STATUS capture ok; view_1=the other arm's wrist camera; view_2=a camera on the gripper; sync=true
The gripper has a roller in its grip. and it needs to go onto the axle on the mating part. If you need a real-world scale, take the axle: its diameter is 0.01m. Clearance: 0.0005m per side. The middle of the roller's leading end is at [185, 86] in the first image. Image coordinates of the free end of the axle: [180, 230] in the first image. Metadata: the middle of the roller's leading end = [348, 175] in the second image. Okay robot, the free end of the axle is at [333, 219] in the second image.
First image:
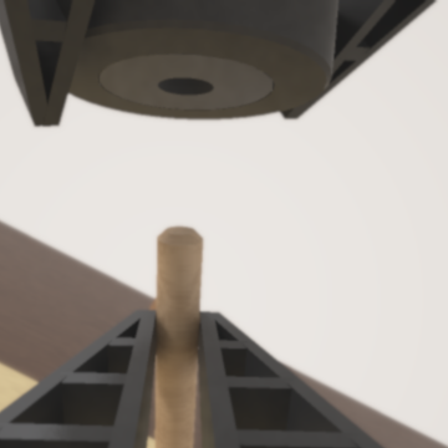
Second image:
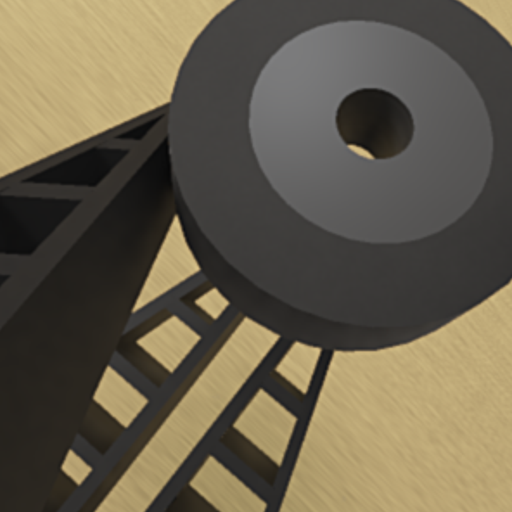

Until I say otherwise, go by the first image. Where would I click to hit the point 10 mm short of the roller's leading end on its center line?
[188, 32]
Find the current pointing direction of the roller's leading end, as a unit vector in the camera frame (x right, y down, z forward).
[-0.05, 0.99, 0.13]
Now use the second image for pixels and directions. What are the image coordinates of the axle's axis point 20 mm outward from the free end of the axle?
[330, 205]
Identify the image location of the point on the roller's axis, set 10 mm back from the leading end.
[362, 149]
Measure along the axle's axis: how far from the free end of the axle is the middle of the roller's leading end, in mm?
28 mm
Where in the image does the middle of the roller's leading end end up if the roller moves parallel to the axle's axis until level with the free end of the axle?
[349, 200]
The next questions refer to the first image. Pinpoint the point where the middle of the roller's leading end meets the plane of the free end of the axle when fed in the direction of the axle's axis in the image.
[181, 223]
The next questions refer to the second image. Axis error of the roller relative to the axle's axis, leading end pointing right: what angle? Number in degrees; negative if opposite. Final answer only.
-11.3
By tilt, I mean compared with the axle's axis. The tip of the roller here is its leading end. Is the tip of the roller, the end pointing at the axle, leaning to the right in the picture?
No
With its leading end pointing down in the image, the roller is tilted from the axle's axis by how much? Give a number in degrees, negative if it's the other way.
12.9
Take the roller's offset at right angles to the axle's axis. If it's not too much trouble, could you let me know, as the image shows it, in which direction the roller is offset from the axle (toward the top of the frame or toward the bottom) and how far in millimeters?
Toward the top of the frame, 4 mm
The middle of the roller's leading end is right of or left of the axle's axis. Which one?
Right
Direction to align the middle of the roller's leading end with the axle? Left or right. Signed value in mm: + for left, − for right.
3
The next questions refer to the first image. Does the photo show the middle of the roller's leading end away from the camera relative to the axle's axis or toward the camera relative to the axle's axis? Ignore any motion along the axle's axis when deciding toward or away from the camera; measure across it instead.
Away
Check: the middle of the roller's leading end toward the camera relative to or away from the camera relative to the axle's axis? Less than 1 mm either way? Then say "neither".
Away
